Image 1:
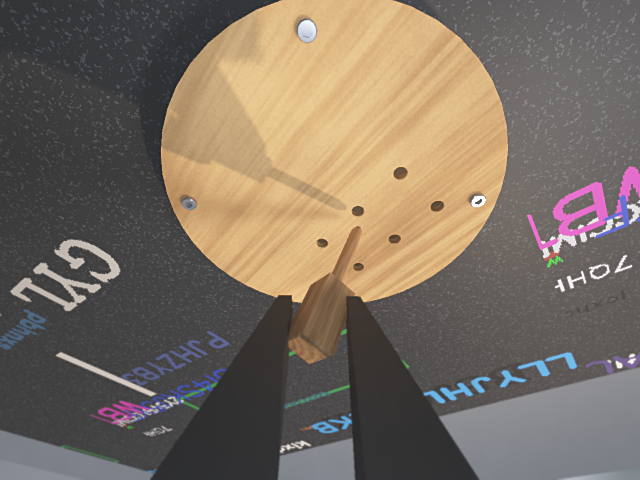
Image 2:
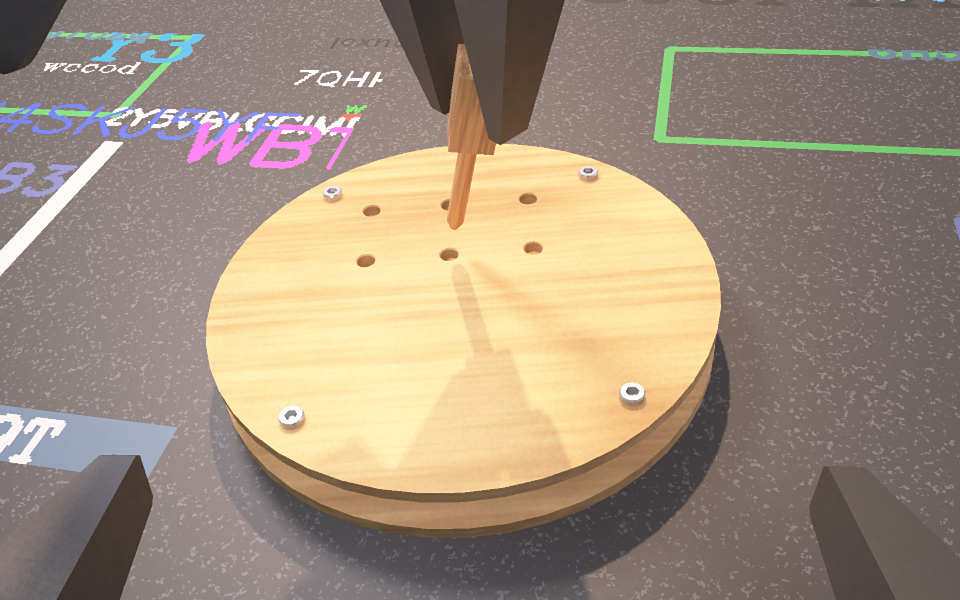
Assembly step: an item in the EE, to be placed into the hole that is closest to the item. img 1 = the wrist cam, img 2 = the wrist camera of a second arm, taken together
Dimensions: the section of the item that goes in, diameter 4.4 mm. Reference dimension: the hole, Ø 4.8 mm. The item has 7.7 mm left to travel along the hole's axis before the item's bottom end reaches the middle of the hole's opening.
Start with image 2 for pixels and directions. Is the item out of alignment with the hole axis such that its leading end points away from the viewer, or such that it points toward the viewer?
Away

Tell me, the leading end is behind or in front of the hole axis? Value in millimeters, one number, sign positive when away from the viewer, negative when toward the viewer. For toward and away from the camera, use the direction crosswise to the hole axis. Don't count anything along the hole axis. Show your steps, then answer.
Image 2: leading end at (454, 226), hole at (449, 254)
Image 1: leading end at (358, 228), hole at (357, 211)
Let g be the gap along the axis, d the offset away from image 2's camera, and s the offset to the right in image 2
s ≈ 2.2 mm
In image 2 it looks 6.8 mm out along the axis: 0.78 g + 0.63 d = 6.8
In image 1 it looks -0.7 mm across the axis (right is positive): 0.69 d - 0.73 s = -0.7
Solving: g = 7.7 mm, d = 1.3 mm
So: 1.3

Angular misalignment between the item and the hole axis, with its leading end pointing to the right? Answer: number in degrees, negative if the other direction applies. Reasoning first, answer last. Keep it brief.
Leading end at (454, 226)
30 mm back along its center line: (469, 143)
If it were straight, that would be at (441, 122)
The difference has a component of 24.5 px to the right
At about 4.41 px/mm, that's 24.5 / 4.41 = 5.6 mm
Its rear end leans asin(5.6 / 30) = 11° that way, so its leading end points to the left
So: -11
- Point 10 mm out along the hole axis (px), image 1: (359, 226)
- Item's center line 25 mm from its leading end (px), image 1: (339, 273)
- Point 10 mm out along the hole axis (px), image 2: (445, 223)
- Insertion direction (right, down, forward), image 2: [0.08, 0.73, 0.68]
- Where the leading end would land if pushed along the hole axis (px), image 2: (457, 249)
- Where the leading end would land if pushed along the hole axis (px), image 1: (356, 216)
